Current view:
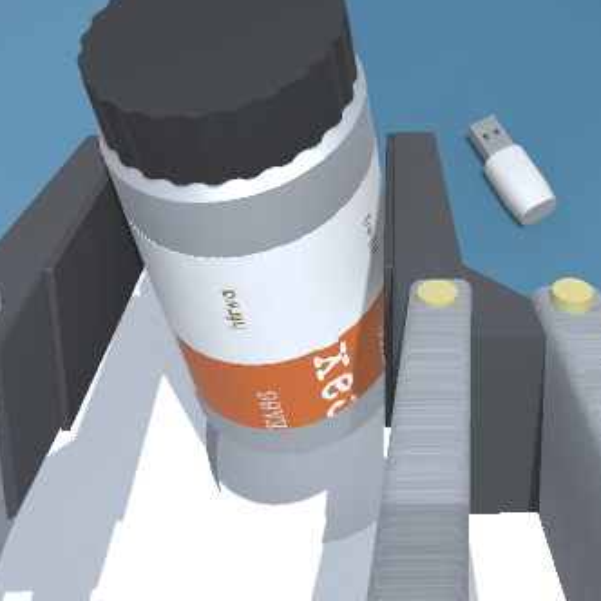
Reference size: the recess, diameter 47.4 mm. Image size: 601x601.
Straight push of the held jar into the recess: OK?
Not yet. Swing the held jar's top 11° closer to the camera, pivoting on its leading end. Then slide it straight in.

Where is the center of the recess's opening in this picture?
(317, 416)

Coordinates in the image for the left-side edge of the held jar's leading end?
(207, 385)

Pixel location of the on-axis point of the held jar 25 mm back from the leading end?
(278, 267)

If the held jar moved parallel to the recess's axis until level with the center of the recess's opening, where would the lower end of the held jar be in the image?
(318, 427)

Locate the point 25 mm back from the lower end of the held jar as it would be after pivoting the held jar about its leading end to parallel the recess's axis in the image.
(287, 291)
